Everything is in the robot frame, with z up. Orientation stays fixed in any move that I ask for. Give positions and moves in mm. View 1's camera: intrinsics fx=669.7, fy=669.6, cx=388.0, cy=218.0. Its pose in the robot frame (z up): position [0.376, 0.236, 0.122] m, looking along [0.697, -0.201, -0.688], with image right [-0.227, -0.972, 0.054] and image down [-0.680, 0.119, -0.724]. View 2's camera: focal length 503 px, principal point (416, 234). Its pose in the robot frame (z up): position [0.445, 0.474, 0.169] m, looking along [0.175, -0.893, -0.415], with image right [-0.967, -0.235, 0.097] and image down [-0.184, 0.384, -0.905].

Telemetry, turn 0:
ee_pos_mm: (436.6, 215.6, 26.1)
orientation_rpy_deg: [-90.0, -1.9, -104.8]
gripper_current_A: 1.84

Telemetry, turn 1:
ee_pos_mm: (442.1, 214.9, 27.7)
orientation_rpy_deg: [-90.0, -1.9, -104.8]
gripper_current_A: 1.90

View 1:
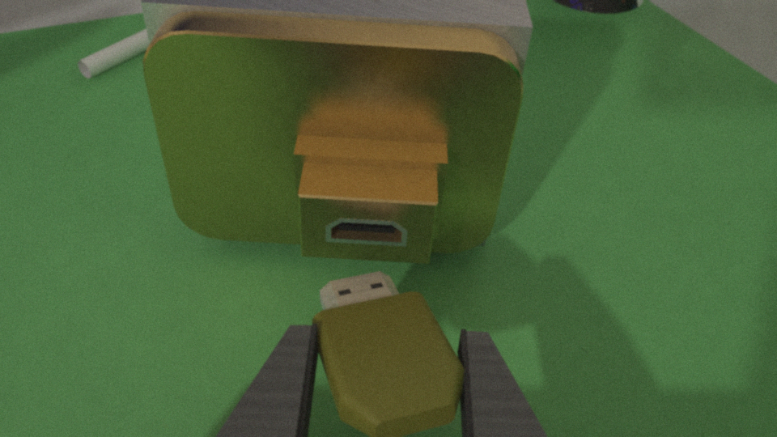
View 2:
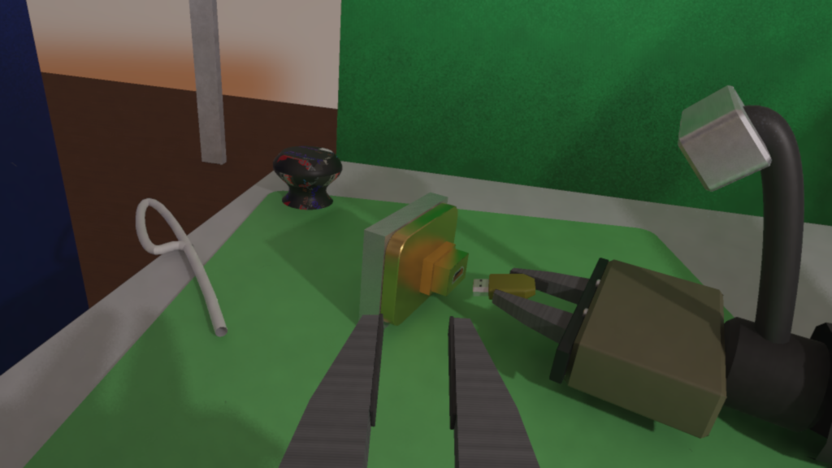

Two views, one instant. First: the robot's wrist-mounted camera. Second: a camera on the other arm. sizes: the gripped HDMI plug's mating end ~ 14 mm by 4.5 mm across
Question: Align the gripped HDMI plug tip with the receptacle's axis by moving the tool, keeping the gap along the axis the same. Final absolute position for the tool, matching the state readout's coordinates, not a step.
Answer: (441.7, 213.4, 31.2)
